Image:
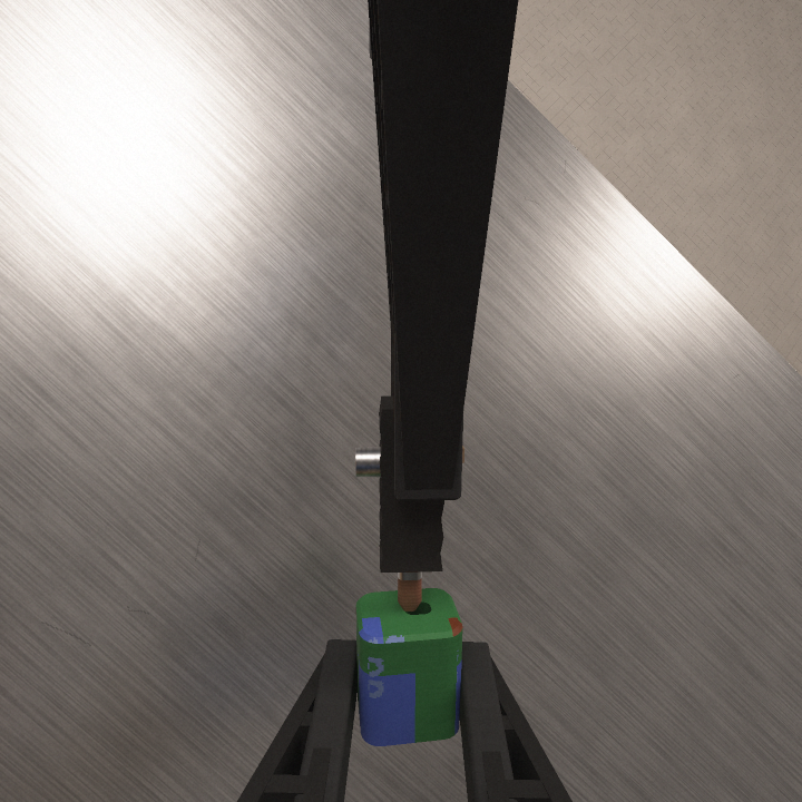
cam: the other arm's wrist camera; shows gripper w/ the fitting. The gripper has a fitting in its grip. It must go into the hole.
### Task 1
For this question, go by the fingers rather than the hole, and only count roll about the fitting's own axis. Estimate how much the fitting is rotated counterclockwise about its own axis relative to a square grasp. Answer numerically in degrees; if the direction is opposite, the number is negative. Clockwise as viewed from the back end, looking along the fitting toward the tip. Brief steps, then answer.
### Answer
Across its tip, its midline runs from (402,608) to (415,608)
Square in the fingers, that would run from (402,608) to (415,608)
So it's rolled about 0°
Answer: 0

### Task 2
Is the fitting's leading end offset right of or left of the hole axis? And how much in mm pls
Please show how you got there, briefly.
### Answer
Tip at (409,608), hole at (417,608)
Gap along the axis ≈ 0.2 mm
Pushed straight in, it lands at (409,609)
Its miss has a component of 8.4 px left
Scale that way ≈ 5.63 px/mm
Offset = 8.4 / 5.63 = 1.5 mm
Answer: left, 1.5 mm

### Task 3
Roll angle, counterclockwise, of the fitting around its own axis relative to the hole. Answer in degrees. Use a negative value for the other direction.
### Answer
-5
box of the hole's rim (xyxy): [404, 602, 431, 614]
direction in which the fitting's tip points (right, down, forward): [0.00, 0.97, 0.24]
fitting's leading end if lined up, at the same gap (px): (417,607)
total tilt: 0°
